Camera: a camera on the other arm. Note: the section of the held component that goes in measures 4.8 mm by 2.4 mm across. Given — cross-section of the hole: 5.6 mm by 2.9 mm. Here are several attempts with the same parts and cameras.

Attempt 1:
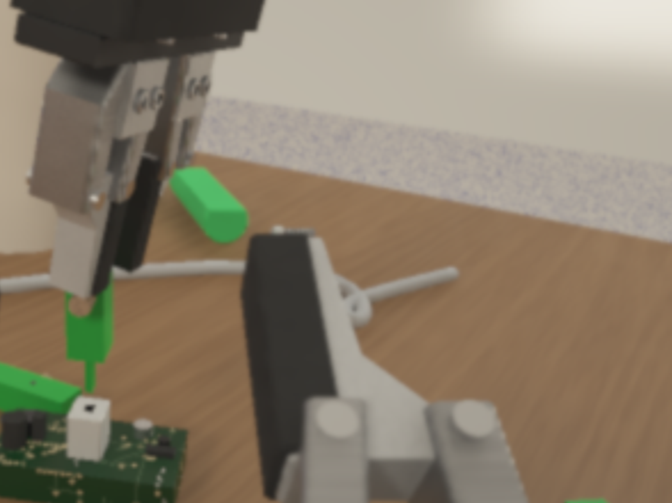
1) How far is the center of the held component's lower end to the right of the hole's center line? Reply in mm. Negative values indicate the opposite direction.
0.1
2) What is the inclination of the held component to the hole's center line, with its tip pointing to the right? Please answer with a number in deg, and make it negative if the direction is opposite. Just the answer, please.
1.4
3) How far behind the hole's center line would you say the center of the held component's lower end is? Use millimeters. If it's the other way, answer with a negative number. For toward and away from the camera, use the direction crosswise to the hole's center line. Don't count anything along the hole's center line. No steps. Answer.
-2.2
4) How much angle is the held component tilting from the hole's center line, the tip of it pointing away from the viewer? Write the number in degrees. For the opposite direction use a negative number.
1.9
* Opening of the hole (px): (89, 408)

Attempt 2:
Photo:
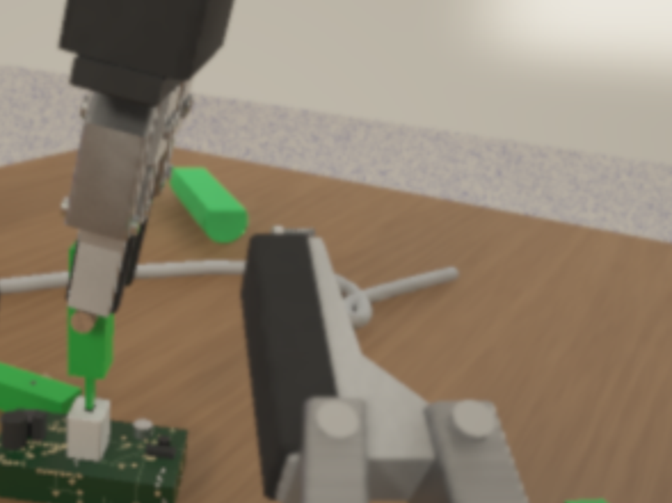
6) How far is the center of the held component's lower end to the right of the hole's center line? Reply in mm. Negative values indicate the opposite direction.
0.0
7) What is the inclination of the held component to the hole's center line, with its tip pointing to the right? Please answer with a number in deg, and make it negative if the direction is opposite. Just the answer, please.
0.0
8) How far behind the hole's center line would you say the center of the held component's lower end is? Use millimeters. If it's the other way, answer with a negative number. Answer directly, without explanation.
0.0
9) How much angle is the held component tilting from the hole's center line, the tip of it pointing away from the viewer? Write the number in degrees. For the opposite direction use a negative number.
0.0
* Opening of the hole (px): (89, 408)

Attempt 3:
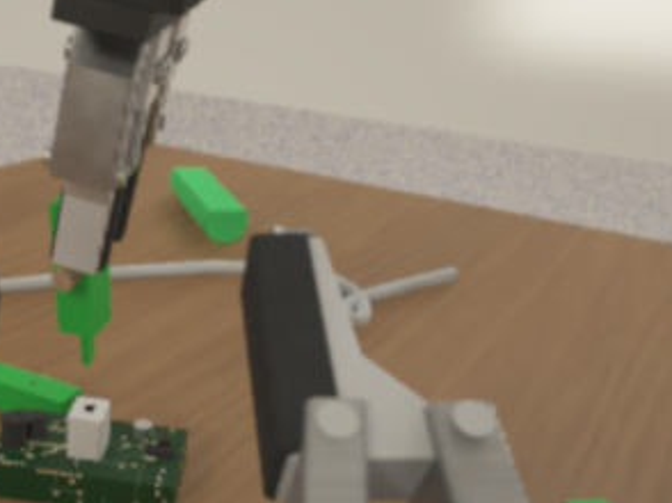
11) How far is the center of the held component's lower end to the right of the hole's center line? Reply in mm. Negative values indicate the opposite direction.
-0.8
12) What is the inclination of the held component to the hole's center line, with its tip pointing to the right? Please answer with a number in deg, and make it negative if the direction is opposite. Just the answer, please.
4.1
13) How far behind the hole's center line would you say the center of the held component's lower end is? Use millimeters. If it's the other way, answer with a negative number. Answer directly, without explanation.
-1.6
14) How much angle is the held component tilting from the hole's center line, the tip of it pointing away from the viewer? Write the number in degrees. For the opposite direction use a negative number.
5.9
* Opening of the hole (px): (89, 408)

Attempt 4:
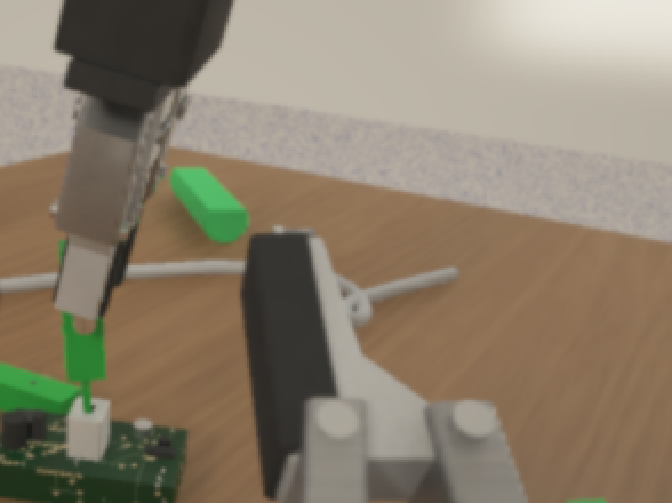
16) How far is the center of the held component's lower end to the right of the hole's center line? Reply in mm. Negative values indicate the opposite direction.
-0.7
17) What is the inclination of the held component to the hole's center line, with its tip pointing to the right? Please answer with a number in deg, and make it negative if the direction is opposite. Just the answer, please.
3.9
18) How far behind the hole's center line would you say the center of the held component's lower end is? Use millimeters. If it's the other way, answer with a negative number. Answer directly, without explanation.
-3.2
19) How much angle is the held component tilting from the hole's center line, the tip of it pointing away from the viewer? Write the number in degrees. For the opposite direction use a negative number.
-2.1
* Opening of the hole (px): (89, 408)
